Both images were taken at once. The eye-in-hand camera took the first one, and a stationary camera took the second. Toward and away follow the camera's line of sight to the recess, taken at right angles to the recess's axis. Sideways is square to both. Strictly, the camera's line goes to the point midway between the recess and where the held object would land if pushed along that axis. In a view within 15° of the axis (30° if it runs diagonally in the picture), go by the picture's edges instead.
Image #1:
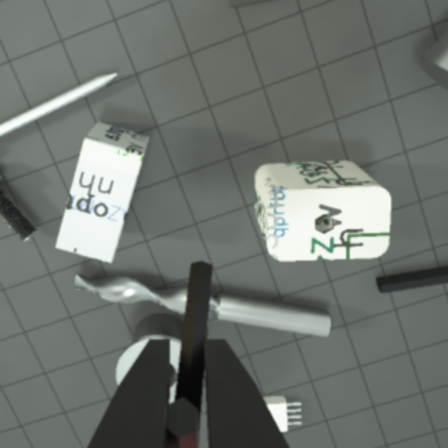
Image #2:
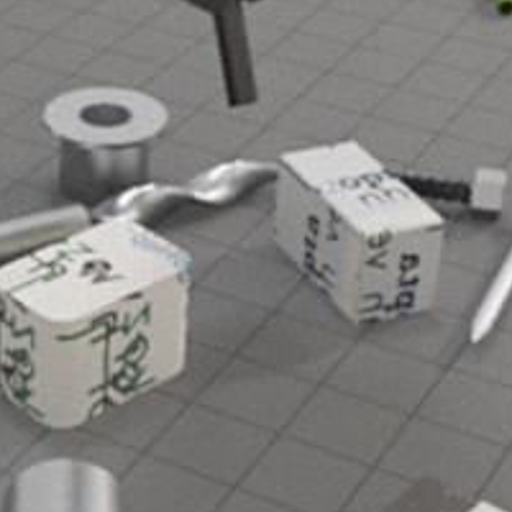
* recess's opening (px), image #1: [324, 224]
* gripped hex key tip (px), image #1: [201, 266]
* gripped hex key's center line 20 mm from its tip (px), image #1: [195, 332]
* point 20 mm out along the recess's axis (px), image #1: [343, 251]
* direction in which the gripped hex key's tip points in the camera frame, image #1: [0.13, -0.63, 0.77]
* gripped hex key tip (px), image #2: [243, 105]
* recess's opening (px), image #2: [97, 266]
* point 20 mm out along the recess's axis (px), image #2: [99, 192]
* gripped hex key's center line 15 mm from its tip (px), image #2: [233, 42]
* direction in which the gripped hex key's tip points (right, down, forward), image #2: [0.19, 0.98, 0.10]
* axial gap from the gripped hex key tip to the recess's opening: 28.1 mm
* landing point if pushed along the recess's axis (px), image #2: [236, 207]
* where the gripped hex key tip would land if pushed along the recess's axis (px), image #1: [198, 225]
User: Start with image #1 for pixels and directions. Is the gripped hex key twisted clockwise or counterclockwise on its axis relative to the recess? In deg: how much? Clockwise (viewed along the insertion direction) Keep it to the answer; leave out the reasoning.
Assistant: clockwise, 2°
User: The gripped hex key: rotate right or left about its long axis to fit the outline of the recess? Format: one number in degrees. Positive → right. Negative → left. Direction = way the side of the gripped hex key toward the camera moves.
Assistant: -2
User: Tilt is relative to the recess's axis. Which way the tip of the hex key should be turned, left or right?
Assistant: It should be turned to the left.
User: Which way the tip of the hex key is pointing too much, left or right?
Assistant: It points too much to the right.
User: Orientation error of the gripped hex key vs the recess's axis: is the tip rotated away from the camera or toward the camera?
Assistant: toward
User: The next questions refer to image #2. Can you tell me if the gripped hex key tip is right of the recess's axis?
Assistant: yes
